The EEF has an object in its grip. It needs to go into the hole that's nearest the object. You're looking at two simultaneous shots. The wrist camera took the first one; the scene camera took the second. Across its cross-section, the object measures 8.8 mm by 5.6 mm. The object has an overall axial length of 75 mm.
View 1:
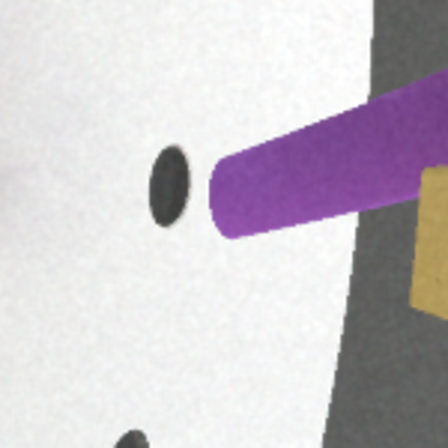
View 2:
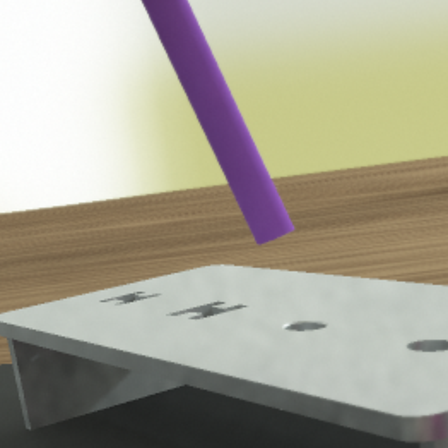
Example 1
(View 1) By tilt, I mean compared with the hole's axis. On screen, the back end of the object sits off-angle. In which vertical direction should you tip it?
Down
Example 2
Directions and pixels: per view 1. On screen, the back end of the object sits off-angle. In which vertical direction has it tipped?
Up
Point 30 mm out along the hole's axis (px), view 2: (280, 151)
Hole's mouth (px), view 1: (170, 186)
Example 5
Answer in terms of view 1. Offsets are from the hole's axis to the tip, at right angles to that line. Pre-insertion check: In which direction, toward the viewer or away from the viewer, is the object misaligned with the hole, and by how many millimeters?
Toward the viewer, 3.4 mm
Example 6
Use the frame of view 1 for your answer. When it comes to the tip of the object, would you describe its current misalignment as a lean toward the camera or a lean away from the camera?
Away
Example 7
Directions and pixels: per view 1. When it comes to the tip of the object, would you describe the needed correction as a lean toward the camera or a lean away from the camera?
Toward
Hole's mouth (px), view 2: (305, 325)
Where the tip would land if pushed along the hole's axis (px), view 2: (289, 330)
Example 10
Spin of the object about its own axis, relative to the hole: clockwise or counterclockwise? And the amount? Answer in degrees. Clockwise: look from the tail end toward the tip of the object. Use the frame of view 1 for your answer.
Counterclockwise, 5°
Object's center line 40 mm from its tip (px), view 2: (169, 11)
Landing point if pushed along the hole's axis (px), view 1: (148, 185)
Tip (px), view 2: (275, 236)
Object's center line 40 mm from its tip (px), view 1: (434, 134)
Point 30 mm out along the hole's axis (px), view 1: (334, 211)
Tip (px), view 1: (230, 197)
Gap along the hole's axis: 16.3 mm
